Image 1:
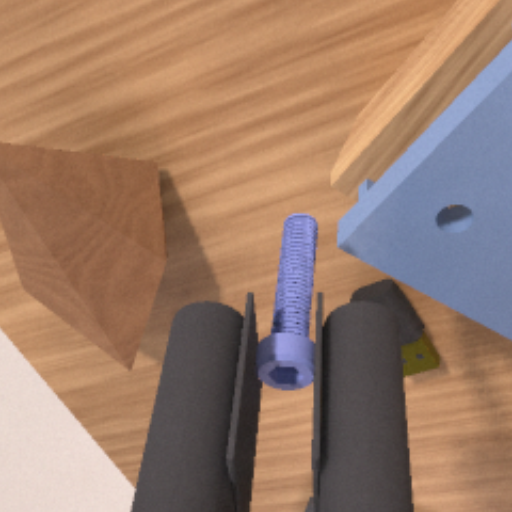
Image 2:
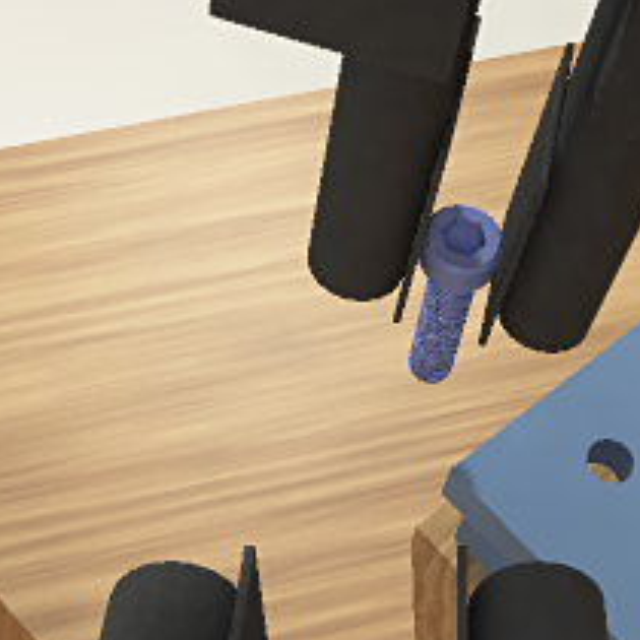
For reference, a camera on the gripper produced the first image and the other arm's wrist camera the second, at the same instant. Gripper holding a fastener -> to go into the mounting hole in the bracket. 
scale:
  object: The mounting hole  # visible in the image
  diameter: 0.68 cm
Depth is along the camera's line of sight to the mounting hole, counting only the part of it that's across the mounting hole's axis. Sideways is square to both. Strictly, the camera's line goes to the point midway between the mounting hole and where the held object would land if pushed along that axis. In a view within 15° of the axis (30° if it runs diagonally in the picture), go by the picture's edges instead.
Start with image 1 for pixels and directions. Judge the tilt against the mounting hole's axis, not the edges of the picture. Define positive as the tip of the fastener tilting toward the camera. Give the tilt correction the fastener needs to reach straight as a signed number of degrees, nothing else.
-4
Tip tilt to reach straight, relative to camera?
4° away from the camera.
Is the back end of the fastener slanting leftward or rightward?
It slants leftward.
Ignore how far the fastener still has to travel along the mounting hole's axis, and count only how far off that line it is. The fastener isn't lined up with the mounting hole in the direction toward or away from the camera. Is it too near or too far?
Too near
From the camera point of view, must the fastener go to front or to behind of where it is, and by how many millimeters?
To behind, 5.4 mm
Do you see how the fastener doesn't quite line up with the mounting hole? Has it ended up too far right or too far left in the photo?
It's ended up too far left.
